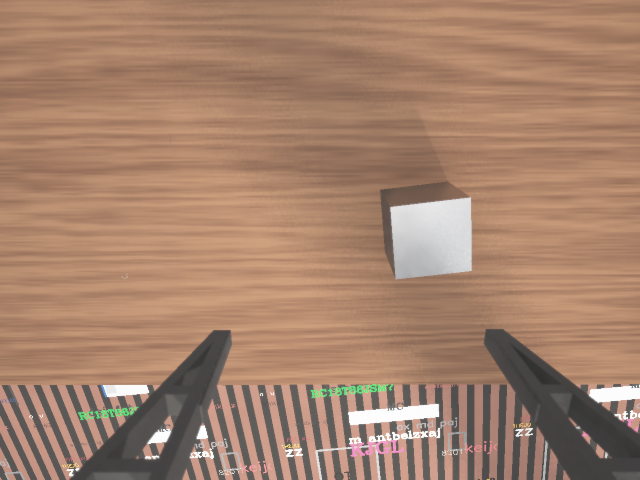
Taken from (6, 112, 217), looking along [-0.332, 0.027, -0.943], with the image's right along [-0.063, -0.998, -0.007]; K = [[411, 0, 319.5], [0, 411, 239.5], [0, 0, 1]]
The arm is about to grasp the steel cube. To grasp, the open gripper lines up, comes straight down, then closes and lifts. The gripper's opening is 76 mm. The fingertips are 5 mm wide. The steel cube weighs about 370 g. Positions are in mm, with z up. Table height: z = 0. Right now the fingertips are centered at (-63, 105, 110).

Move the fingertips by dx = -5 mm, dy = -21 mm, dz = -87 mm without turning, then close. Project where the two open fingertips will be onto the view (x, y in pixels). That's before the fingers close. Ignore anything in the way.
(309, 248) and (460, 247)

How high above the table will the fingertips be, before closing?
22 mm

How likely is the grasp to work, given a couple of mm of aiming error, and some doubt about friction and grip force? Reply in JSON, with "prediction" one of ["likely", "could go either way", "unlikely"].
{"prediction": "could go either way"}
